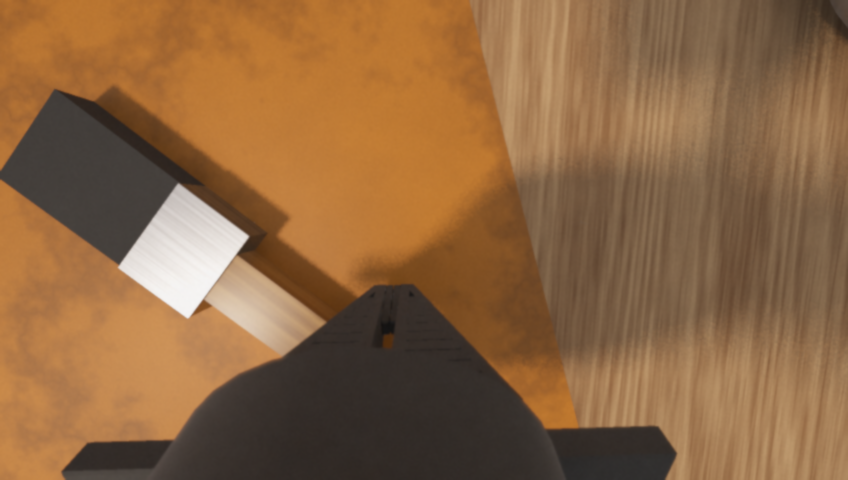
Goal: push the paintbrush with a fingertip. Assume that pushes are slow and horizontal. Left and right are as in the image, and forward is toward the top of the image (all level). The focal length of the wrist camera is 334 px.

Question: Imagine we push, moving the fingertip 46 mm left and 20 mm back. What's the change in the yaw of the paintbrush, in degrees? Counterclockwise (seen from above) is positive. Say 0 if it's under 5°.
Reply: -26

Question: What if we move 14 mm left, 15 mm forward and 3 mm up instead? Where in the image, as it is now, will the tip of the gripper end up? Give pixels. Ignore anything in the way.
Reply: [350, 246]

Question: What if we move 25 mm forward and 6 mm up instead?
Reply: [392, 216]

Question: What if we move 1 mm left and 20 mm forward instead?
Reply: [389, 232]

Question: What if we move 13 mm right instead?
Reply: [432, 290]
